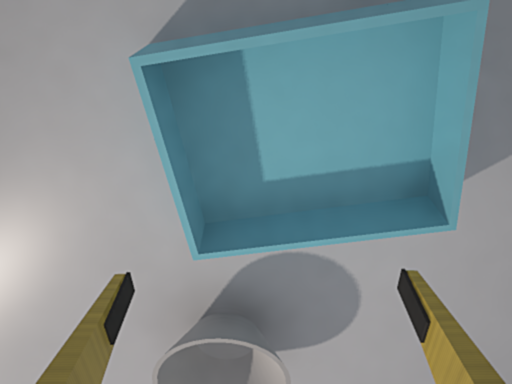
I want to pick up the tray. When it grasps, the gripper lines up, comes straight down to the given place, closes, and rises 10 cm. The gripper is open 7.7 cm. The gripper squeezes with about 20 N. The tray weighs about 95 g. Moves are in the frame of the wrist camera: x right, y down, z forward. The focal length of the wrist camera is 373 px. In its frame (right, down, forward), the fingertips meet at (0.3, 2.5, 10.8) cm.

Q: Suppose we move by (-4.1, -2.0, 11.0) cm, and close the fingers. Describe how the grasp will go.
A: It's held firmly, and lifts cleanly.

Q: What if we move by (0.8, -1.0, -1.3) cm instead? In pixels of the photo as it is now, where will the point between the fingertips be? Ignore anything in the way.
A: (298, 252)

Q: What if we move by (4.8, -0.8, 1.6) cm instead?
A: (406, 243)

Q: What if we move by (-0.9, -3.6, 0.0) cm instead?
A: (232, 155)

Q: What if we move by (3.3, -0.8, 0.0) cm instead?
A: (379, 253)
